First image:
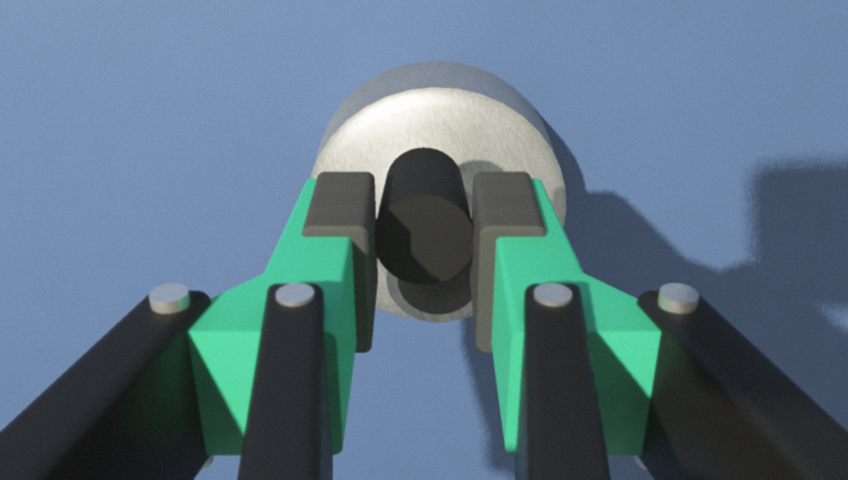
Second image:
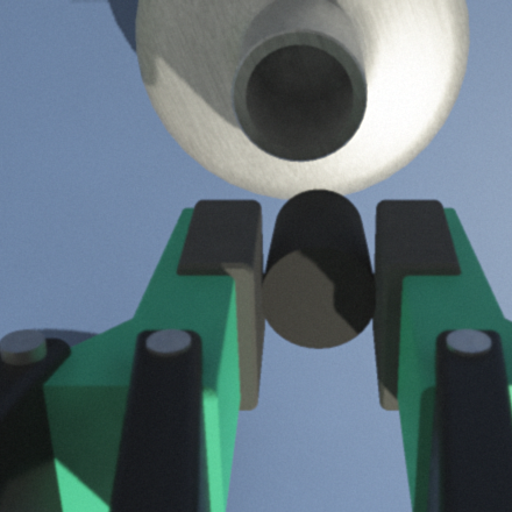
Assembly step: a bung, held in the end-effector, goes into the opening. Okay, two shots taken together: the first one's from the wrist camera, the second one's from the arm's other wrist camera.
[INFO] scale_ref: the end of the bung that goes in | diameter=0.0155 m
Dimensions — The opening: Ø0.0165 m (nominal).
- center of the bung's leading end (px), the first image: (424, 183)
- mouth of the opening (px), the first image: (438, 279)
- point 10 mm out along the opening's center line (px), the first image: (439, 306)
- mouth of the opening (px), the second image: (299, 98)
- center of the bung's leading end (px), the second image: (318, 229)
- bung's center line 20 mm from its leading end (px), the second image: (318, 288)
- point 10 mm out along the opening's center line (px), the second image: (298, 119)
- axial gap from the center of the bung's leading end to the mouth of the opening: 1.1 mm
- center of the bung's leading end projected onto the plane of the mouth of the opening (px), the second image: (318, 227)
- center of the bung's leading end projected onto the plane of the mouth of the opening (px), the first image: (424, 180)
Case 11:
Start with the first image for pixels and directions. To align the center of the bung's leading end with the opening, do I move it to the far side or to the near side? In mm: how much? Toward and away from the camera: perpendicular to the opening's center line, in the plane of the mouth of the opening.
far side, 21.6 mm
